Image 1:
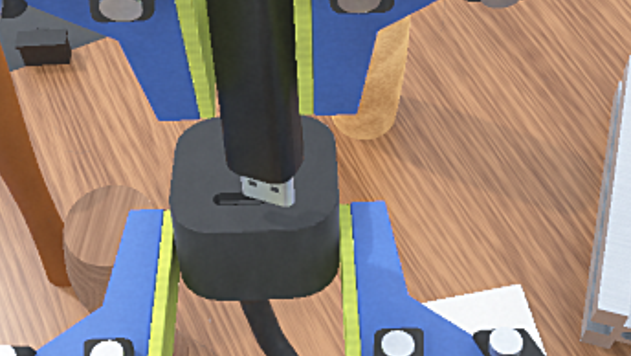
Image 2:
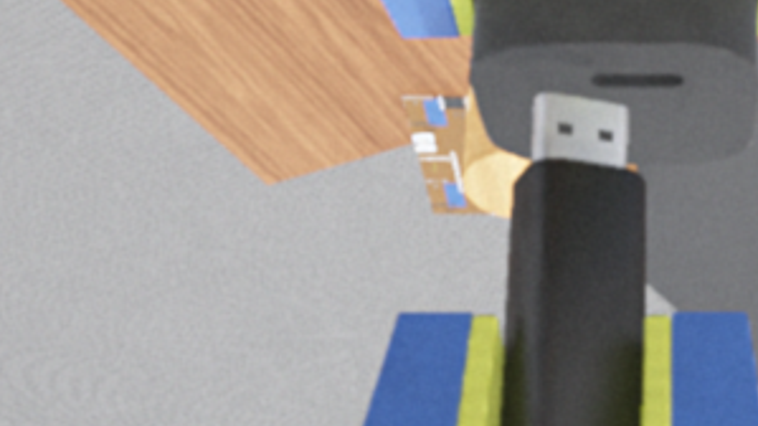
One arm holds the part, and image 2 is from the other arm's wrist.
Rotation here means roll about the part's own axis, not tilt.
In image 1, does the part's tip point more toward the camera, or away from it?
Away
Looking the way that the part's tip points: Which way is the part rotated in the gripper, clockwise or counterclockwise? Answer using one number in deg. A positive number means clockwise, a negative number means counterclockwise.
25
